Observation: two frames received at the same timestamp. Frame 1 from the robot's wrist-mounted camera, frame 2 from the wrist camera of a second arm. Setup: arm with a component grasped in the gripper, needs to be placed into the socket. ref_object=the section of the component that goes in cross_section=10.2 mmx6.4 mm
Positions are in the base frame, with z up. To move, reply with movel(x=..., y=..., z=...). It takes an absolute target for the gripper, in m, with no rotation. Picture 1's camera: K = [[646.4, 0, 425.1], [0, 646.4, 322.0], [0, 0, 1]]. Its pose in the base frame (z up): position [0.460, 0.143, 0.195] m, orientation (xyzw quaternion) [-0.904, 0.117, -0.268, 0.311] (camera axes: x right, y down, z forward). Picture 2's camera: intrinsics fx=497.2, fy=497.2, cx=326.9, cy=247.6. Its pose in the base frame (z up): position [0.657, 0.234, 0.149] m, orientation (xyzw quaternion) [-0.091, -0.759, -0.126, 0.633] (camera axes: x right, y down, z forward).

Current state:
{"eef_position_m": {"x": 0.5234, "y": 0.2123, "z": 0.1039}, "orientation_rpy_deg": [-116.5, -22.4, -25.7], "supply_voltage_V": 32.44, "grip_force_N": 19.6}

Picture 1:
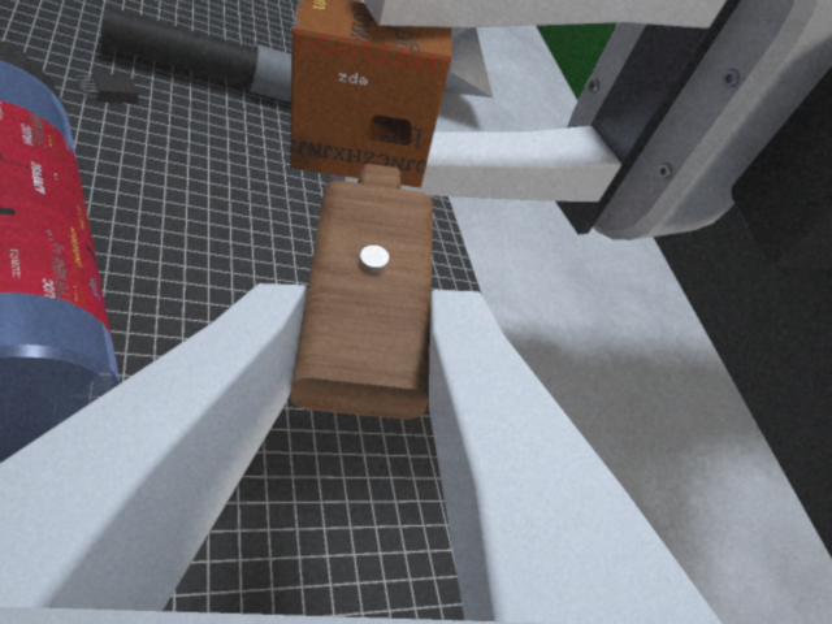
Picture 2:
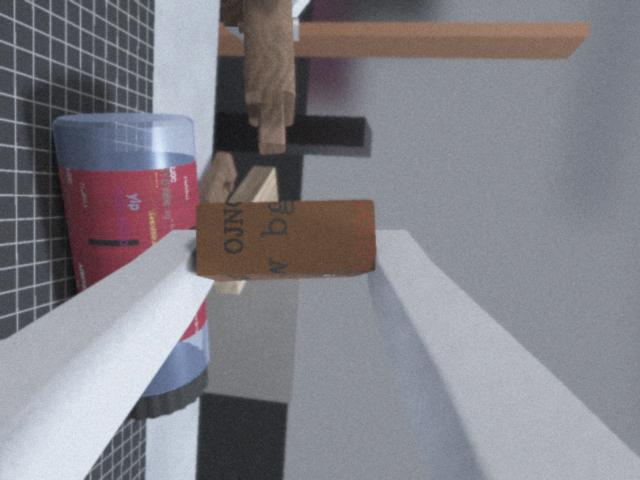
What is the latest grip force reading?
19.6 N
